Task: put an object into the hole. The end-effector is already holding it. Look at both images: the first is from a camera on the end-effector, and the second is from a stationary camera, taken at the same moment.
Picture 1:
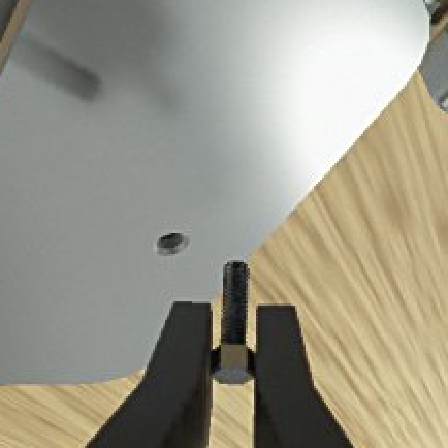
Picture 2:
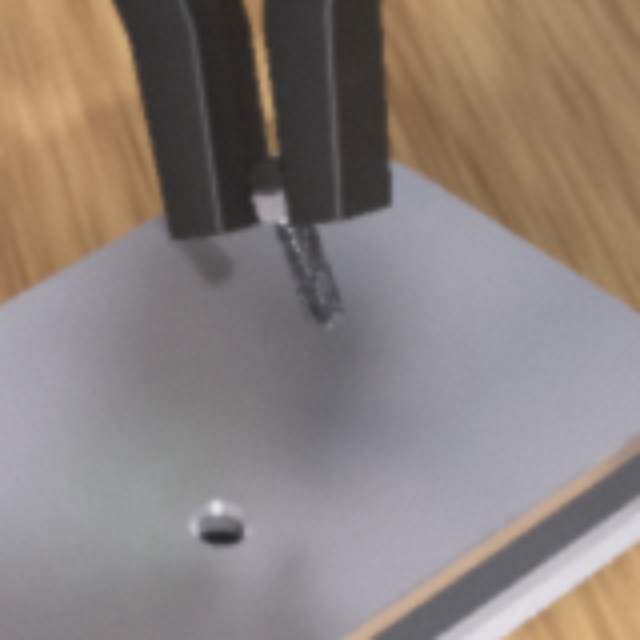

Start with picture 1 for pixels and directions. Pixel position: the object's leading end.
(236, 266)
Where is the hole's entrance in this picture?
(171, 244)
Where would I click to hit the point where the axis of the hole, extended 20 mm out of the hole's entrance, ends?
(197, 320)
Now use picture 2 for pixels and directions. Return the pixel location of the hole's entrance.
(221, 524)
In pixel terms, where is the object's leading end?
(325, 314)
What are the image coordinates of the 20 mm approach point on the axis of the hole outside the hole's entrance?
(232, 404)
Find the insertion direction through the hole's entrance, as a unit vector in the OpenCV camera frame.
[-0.03, 0.79, 0.61]
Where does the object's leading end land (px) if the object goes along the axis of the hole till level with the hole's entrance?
(312, 440)
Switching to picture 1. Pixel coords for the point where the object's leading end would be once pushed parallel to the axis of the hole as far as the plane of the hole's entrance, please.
(204, 182)
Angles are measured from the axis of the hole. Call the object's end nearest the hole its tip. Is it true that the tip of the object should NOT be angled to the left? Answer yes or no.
no
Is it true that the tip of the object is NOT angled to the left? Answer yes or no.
yes
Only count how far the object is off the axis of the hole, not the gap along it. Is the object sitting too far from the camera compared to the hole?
No
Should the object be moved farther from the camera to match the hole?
Yes
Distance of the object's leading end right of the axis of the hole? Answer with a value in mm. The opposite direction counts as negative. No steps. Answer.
10.9
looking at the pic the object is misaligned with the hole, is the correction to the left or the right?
to the left
